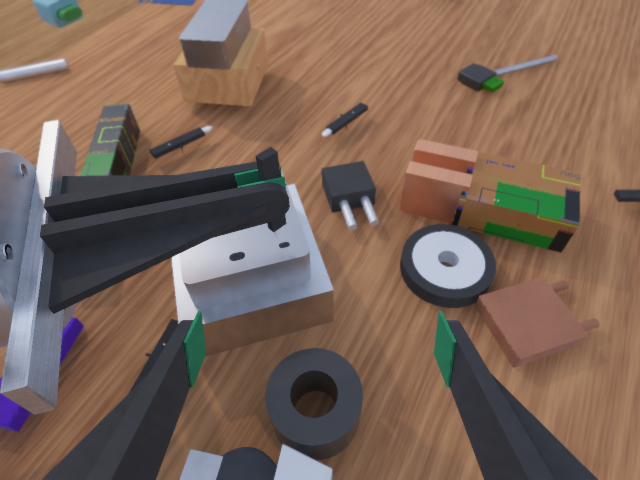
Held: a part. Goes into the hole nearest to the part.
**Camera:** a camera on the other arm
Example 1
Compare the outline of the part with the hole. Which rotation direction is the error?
Counterclockwise

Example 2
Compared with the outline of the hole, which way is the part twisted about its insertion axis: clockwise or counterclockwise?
It's twisted counterclockwise.

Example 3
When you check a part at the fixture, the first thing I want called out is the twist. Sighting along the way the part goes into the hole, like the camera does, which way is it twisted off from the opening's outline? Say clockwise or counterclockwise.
counterclockwise

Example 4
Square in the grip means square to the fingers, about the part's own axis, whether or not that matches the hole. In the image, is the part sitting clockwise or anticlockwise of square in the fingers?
anticlockwise

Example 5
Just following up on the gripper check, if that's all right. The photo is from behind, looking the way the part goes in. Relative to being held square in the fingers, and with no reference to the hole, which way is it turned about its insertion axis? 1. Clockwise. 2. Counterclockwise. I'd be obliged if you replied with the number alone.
2

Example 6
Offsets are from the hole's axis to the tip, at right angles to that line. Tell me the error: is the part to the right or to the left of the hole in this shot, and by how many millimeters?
To the left, 2 millimeters

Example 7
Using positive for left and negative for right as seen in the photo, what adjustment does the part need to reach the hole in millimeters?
-2 mm

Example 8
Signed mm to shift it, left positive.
-2 mm
